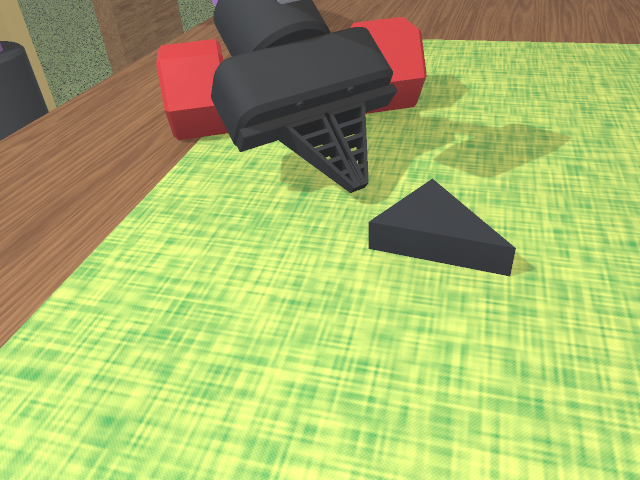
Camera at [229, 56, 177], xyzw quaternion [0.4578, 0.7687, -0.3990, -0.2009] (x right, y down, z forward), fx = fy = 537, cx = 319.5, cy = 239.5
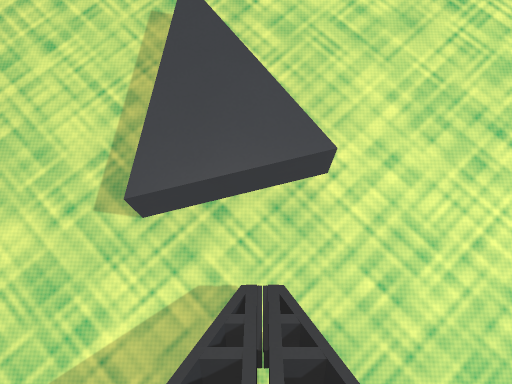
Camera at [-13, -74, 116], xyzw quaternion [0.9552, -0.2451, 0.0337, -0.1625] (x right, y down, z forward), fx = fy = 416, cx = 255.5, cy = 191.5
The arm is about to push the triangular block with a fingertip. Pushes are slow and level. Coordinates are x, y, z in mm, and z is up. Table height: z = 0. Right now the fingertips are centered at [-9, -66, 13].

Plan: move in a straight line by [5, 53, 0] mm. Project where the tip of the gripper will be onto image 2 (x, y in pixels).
[187, 114]

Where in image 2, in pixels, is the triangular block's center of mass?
[217, 115]

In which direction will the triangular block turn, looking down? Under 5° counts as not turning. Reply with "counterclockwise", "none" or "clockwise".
clockwise

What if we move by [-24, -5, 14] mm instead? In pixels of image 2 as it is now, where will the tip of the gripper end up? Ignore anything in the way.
[166, 370]
